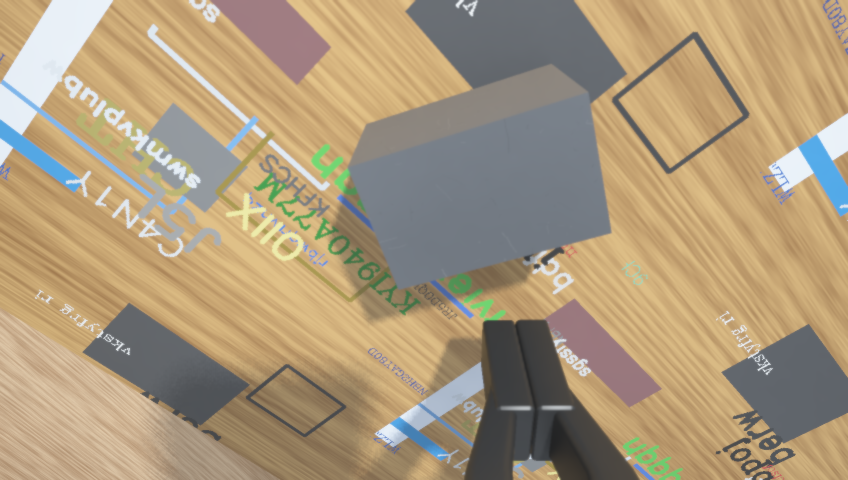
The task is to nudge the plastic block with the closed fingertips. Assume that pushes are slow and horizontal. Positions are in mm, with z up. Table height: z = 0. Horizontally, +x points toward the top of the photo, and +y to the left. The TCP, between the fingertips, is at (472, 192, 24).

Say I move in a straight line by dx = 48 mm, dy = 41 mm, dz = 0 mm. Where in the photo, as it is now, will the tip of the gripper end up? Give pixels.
(356, 183)

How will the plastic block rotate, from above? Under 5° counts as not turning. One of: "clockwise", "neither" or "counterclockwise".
clockwise
